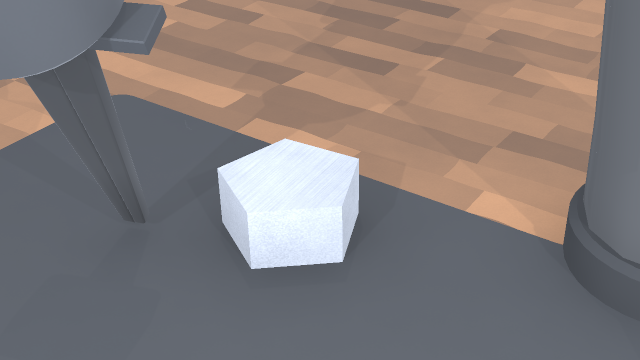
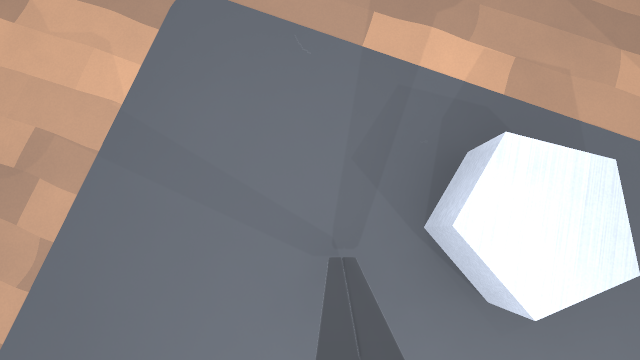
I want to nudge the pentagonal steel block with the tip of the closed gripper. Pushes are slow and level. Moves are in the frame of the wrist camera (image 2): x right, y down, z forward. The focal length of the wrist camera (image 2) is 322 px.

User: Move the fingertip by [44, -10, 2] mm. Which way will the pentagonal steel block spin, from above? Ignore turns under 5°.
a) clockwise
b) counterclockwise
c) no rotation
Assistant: c

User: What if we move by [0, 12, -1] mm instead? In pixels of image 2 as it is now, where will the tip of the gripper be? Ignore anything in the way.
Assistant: [342, 295]
